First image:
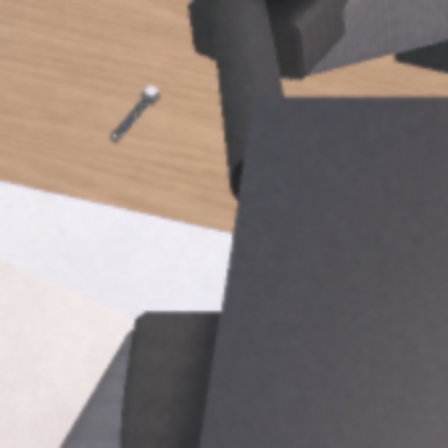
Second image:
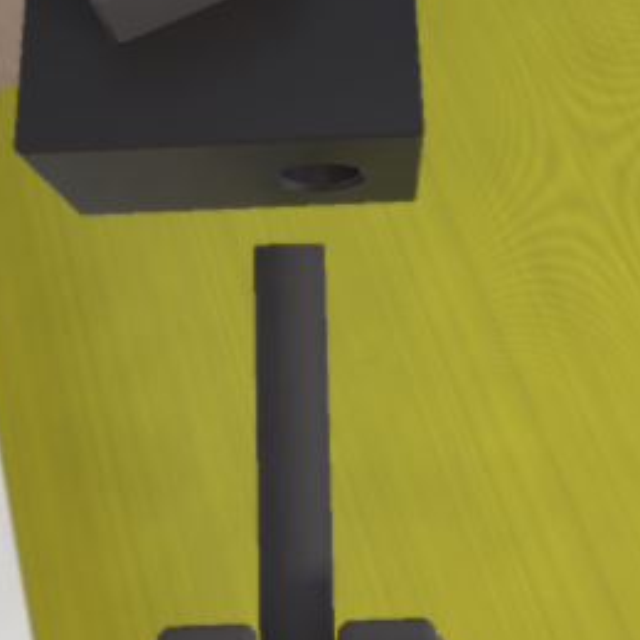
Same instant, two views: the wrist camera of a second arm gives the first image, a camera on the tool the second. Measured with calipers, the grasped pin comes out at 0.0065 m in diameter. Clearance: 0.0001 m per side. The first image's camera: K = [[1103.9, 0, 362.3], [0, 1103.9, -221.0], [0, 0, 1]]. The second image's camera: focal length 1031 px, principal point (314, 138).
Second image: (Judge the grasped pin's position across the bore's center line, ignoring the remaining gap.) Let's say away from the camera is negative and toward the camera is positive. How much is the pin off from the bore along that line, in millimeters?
-8.6 mm
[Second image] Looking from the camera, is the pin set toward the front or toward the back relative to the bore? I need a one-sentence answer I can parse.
It is set toward the back.
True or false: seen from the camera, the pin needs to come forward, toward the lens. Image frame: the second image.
True
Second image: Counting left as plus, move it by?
-2.9 mm
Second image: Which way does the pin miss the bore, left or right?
left
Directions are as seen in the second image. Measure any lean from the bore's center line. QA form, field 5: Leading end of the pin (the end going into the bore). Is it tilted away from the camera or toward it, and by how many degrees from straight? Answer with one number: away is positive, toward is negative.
-11°
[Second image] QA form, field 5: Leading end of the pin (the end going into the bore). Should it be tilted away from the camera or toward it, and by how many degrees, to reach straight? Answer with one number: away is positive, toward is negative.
11°
